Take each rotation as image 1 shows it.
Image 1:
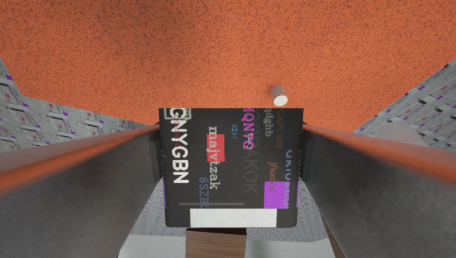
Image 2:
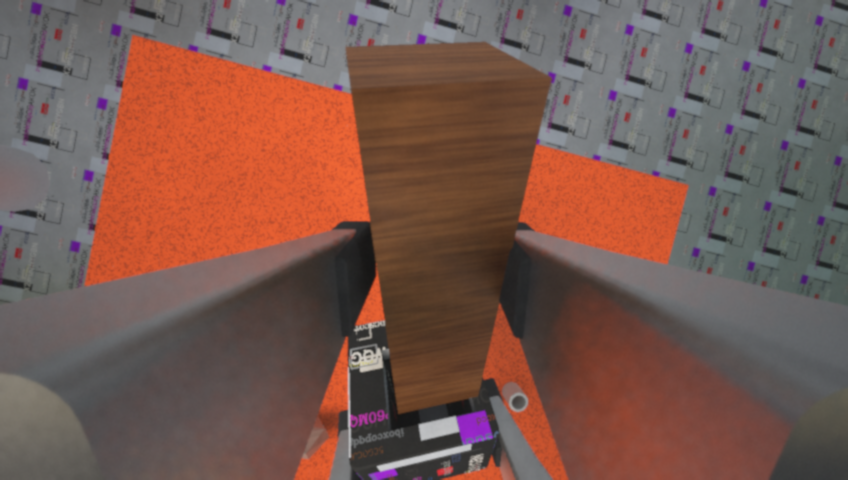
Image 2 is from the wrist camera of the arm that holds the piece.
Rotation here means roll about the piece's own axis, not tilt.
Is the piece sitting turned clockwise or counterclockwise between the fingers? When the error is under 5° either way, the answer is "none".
Clockwise

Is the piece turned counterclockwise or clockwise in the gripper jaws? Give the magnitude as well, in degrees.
Clockwise, 13°
